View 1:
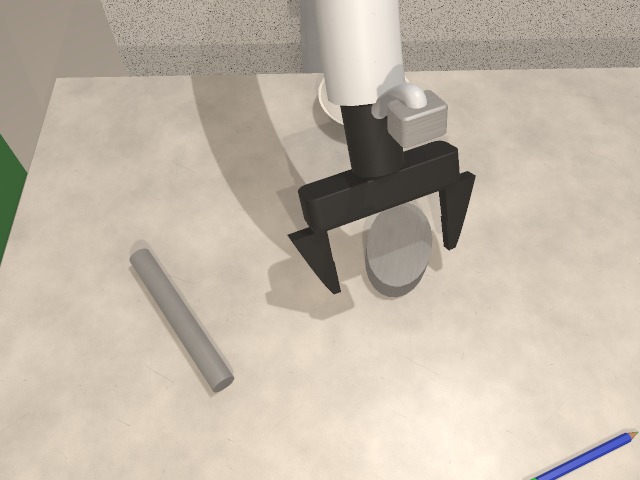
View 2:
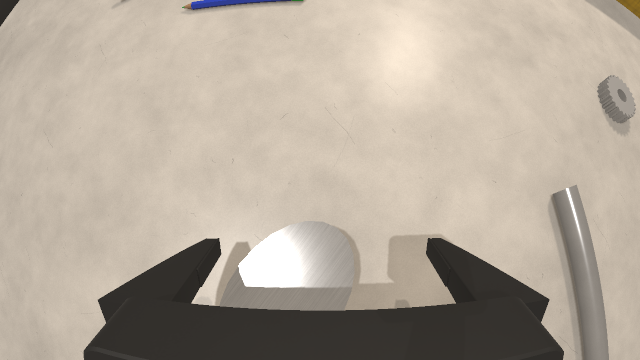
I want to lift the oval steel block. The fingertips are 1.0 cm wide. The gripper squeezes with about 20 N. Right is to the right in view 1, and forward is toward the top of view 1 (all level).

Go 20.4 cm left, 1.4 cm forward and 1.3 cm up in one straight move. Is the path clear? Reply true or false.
true
